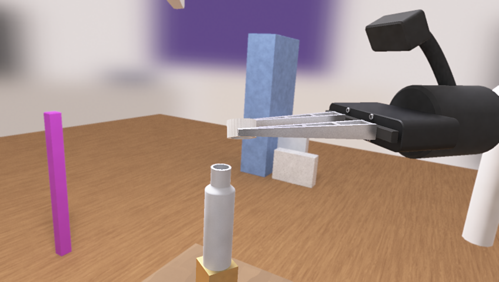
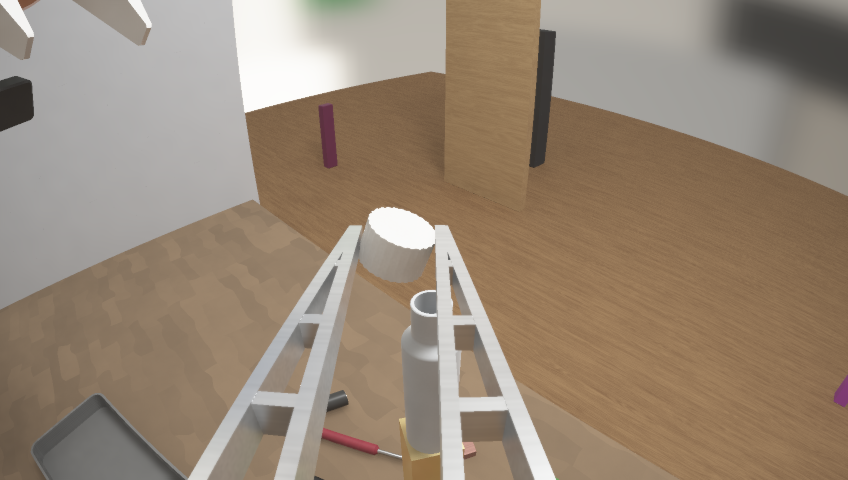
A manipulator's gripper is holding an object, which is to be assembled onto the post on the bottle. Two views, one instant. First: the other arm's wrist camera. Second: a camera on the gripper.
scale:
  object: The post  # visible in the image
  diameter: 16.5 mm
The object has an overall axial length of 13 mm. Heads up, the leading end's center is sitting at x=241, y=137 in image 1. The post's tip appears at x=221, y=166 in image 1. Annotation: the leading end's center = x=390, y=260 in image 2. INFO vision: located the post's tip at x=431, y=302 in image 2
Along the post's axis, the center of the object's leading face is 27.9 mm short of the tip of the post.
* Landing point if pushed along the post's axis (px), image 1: x=239, y=171
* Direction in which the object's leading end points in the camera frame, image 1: [0.02, 1.00, -0.10]
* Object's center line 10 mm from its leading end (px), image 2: x=399, y=235
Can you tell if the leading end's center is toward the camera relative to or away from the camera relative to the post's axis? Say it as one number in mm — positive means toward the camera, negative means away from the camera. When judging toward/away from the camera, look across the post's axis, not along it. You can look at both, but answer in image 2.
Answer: 12
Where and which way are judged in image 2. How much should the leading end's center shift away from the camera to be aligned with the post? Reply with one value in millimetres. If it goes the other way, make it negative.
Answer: 12
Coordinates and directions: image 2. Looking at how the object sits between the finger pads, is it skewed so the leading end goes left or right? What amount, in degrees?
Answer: Left, 19°
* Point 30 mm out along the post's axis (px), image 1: x=222, y=131
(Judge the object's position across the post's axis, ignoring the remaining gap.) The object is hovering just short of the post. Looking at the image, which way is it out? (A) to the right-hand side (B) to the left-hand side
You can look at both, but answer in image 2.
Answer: B
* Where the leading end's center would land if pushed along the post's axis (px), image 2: x=394, y=323
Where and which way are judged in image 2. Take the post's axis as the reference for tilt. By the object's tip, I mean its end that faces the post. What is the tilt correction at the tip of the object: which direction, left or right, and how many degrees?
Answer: Right, 20°
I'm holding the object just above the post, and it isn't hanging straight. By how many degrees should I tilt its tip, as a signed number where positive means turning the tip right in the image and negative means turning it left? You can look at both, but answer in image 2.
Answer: 20°
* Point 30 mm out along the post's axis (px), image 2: x=431, y=235
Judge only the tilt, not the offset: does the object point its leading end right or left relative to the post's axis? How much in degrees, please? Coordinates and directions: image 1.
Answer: Right, 4°
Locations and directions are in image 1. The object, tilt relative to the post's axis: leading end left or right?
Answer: Right
